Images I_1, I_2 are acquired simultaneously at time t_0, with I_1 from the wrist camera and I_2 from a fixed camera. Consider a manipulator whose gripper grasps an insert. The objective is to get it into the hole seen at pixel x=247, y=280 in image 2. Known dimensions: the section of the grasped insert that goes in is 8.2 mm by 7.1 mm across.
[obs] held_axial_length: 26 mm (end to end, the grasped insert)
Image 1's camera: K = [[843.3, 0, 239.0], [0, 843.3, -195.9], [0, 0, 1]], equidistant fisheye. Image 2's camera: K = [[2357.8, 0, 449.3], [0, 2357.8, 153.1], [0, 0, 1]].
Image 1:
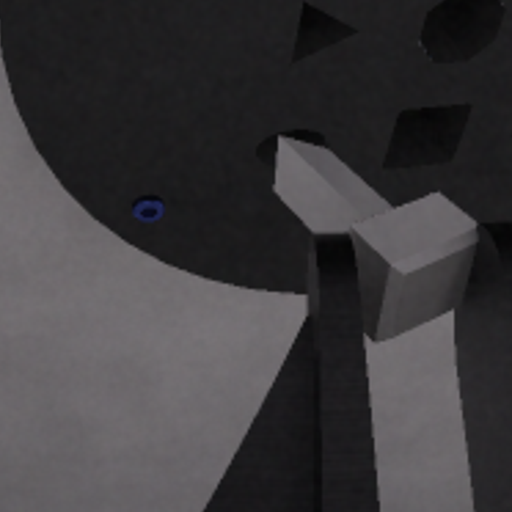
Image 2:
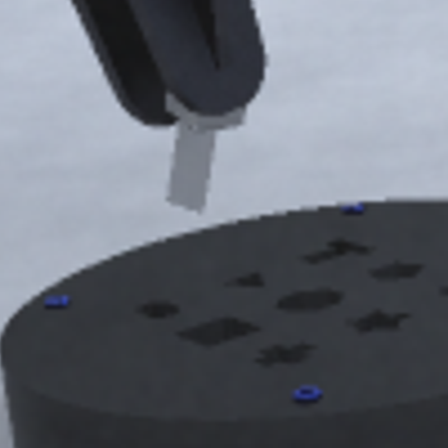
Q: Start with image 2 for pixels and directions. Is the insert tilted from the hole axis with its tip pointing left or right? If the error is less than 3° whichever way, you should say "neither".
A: left
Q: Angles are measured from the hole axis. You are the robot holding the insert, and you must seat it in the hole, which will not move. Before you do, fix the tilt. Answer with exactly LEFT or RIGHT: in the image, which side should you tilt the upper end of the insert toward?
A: LEFT
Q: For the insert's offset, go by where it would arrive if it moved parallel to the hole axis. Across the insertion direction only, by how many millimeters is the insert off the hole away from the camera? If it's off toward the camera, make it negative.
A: +2.4 mm
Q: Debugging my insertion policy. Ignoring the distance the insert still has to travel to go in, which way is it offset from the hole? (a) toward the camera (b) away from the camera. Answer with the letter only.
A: b
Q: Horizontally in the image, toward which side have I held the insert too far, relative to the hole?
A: The left.
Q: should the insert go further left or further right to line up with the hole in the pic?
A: further right
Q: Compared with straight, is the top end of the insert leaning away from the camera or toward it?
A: Toward
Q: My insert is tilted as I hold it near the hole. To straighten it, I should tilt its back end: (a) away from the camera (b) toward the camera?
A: a
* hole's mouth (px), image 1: [318, 32]
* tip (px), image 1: [293, 158]
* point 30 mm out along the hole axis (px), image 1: [398, 194]
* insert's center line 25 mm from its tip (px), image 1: [426, 284]
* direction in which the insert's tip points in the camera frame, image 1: [-0.47, -0.20, 0.86]
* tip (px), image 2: [189, 204]
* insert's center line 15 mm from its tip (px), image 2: [201, 133]
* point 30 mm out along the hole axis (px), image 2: [227, 134]
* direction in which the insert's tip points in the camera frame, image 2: [-0.18, 0.92, 0.35]
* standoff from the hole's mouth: 16.5 mm
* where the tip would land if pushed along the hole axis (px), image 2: [201, 283]
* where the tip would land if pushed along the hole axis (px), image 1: [261, 73]
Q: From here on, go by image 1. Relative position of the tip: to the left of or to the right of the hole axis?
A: left
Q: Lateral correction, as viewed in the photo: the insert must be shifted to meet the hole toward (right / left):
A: Right
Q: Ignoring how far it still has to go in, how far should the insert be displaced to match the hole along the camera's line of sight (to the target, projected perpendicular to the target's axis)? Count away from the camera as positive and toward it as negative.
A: -2.7 mm
